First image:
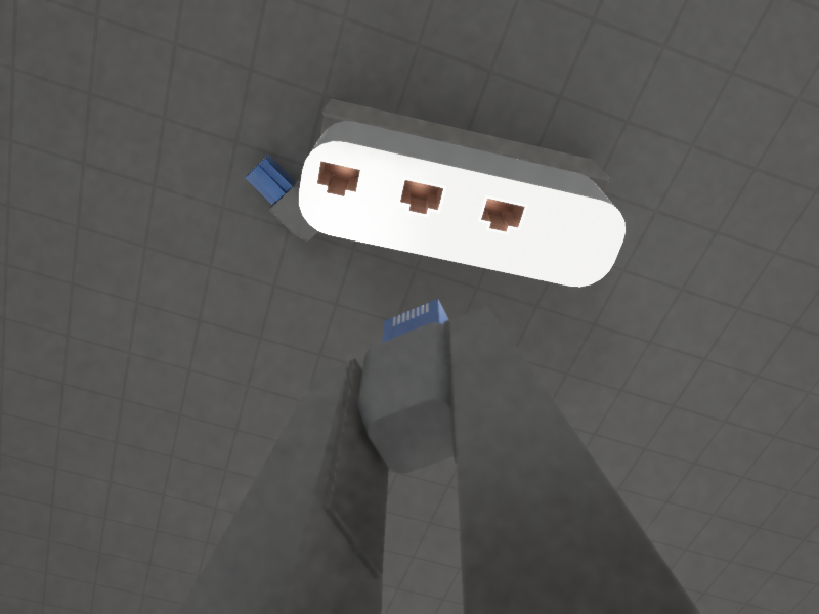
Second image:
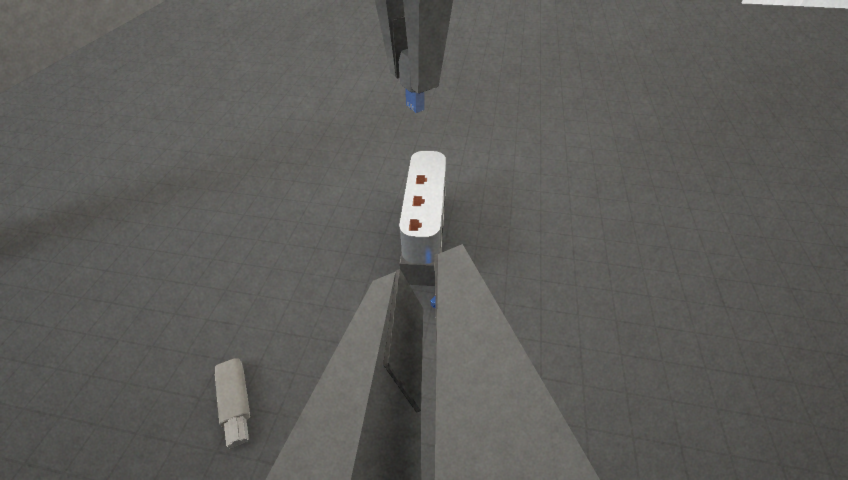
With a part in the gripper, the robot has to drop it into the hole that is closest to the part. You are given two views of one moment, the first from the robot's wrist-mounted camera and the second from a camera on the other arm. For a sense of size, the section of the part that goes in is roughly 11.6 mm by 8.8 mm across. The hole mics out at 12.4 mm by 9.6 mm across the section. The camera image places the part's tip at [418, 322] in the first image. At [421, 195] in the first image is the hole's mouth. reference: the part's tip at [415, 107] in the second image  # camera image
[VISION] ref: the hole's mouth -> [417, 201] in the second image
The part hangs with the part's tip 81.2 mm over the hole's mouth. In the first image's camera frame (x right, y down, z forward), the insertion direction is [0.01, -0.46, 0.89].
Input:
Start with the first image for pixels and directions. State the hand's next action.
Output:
Turn the part 38° clockwise, as seen from its tail end. Shift the part 1.0 mm right and 0.5 mm towards the camera. Then push it straight in.
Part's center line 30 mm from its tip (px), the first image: [417, 417]
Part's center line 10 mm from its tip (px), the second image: [414, 93]
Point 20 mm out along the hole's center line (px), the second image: [416, 181]
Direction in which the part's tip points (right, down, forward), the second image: [0.01, 0.67, 0.74]
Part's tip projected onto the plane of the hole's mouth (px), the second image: [418, 201]
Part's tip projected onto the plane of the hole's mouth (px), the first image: [418, 196]

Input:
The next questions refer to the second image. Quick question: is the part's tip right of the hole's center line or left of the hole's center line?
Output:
Right

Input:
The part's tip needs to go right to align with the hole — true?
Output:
No
